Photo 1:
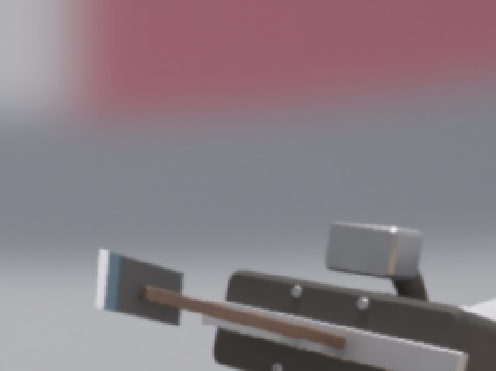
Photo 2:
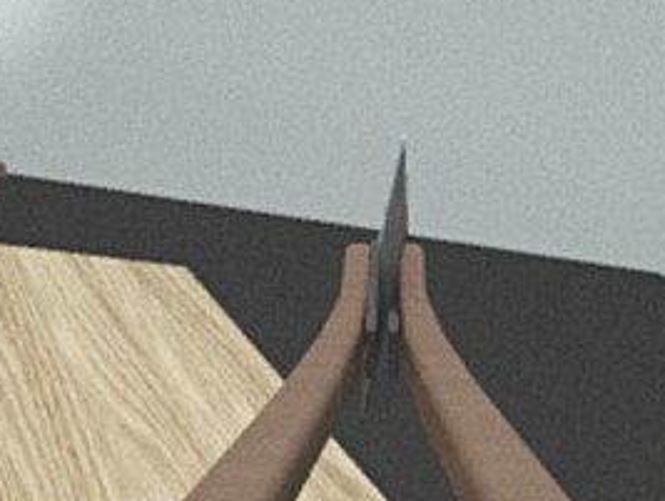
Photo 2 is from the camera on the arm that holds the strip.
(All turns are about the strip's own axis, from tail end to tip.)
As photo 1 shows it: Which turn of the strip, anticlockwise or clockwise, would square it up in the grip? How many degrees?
12.3° clockwise
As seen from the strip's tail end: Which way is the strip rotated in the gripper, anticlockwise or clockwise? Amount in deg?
12.3° clockwise
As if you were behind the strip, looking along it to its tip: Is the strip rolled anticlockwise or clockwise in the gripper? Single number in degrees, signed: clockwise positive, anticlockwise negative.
12.3
